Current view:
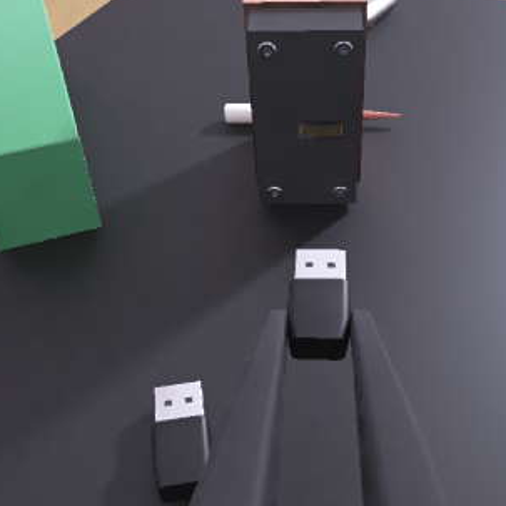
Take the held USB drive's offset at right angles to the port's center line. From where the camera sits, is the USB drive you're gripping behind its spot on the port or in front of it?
In front
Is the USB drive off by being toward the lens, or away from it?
Toward the lens, 6.1 mm.
